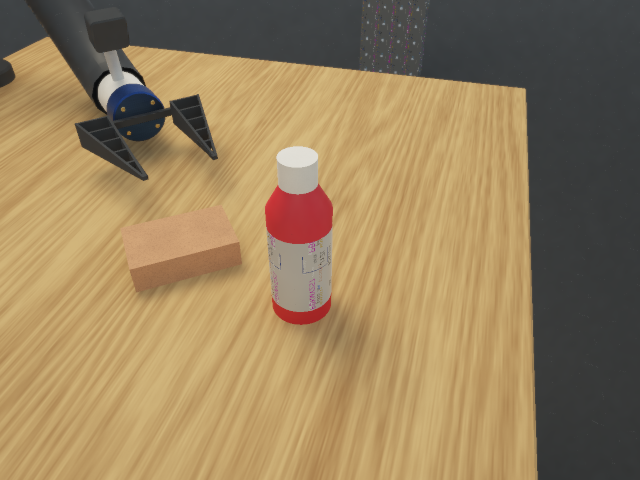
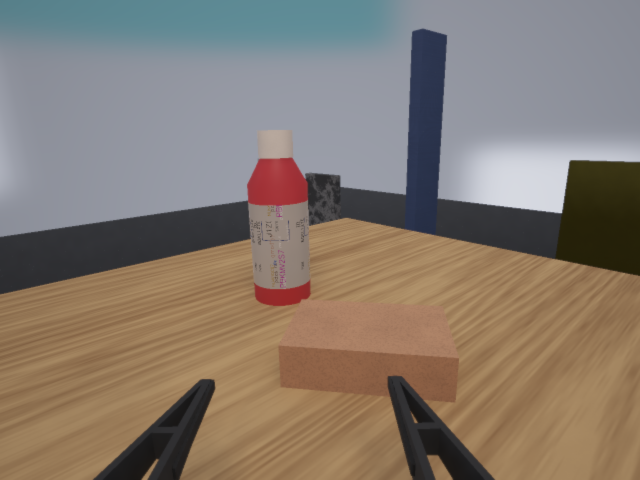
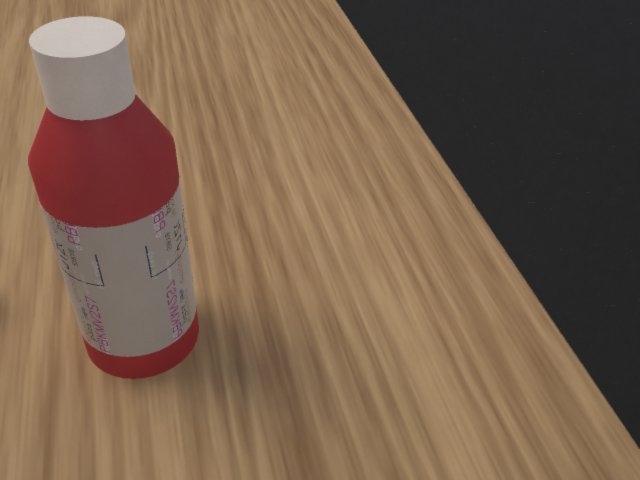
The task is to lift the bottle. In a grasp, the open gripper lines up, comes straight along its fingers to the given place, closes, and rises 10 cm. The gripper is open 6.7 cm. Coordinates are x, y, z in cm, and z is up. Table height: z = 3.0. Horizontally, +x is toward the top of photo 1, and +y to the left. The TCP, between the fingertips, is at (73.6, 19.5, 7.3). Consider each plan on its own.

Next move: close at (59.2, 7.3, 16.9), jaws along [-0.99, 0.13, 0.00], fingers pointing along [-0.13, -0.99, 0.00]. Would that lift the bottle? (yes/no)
yes

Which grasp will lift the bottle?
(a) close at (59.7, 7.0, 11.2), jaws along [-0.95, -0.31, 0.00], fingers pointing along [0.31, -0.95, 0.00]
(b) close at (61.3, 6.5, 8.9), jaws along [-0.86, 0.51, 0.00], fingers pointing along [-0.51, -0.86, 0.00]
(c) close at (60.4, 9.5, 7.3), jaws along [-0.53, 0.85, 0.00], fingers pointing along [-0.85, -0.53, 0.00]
(a)

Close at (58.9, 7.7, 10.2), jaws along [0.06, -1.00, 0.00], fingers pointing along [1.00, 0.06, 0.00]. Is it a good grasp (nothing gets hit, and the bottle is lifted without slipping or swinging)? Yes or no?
Yes

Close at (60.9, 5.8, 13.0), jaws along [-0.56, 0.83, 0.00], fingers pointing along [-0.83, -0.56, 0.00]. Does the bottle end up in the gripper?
No.

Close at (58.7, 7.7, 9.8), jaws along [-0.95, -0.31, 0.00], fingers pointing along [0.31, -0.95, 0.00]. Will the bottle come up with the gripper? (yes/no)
yes

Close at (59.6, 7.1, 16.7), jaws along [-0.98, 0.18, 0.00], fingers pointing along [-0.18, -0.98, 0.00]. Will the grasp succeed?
Yes

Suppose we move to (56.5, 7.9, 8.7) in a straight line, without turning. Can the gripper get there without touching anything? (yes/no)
no

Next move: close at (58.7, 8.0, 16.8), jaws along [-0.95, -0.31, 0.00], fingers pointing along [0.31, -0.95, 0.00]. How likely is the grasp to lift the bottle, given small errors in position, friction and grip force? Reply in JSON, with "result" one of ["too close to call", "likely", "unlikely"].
{"result": "unlikely"}

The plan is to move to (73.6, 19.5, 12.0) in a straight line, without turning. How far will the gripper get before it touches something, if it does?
All the way

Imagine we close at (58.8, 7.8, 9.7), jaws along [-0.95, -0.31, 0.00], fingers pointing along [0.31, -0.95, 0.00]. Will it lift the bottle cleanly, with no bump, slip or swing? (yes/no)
yes

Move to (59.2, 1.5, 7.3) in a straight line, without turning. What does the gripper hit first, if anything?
The bottle
